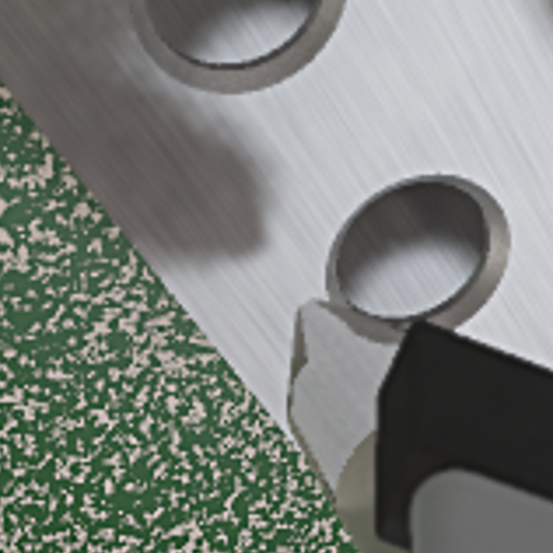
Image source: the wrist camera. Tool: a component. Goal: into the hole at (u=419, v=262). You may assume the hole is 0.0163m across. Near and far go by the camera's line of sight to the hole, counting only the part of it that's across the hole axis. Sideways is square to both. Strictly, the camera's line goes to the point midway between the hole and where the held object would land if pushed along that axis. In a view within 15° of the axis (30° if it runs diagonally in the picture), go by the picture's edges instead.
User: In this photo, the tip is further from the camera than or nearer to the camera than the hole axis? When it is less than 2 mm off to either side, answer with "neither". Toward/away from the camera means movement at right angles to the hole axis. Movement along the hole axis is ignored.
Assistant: nearer
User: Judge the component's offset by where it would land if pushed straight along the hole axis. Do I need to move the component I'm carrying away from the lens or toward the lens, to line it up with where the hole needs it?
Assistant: I need to move it away from the lens.
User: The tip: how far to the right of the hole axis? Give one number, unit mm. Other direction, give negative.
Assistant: -11
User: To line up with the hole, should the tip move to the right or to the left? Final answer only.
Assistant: right
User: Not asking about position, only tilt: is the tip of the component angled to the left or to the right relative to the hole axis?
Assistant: left
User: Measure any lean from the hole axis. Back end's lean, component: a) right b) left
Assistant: a
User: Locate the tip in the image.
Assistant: (313, 315)
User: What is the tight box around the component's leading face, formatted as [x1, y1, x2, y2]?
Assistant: [295, 298, 331, 332]
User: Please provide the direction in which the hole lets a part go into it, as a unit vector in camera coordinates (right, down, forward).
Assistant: [-0.33, -0.60, 0.73]
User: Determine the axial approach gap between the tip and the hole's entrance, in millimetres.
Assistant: 8 mm
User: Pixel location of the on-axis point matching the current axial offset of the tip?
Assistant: (448, 306)
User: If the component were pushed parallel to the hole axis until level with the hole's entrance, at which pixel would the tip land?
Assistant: (288, 270)
